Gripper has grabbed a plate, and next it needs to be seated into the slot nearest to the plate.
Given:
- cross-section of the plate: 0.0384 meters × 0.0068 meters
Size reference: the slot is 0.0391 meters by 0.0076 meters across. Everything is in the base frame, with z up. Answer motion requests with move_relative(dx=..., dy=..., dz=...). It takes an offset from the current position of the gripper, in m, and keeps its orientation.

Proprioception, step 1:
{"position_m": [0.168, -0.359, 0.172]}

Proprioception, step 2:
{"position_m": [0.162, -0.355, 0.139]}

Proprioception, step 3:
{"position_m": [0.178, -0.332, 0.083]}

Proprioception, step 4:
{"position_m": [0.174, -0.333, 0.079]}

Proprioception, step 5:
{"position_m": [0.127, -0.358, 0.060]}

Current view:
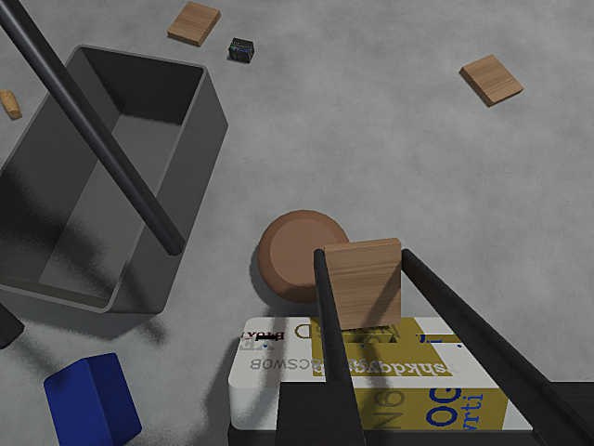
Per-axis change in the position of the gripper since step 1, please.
[-0.041, 0.001, -0.112]
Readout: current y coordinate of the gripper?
-0.358
